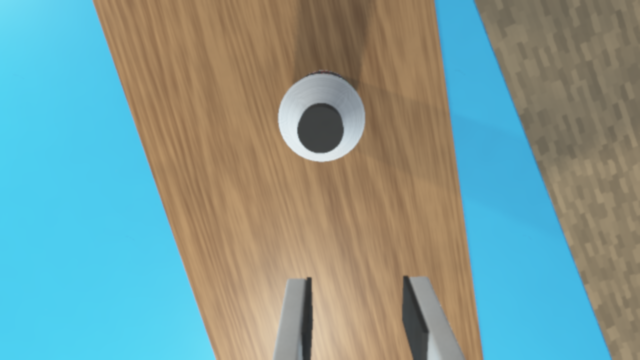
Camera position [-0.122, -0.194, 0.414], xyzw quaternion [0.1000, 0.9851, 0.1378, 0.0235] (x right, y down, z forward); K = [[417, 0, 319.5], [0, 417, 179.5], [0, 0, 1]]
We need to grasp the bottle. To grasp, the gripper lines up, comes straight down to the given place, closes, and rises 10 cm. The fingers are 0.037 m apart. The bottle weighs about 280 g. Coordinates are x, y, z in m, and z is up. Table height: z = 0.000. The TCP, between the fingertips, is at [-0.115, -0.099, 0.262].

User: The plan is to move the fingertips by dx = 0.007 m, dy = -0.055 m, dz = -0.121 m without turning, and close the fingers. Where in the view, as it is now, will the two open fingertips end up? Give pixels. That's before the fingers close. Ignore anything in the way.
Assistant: [291, 126] and [347, 125]

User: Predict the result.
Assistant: It's held firmly, and lifts cleanly.
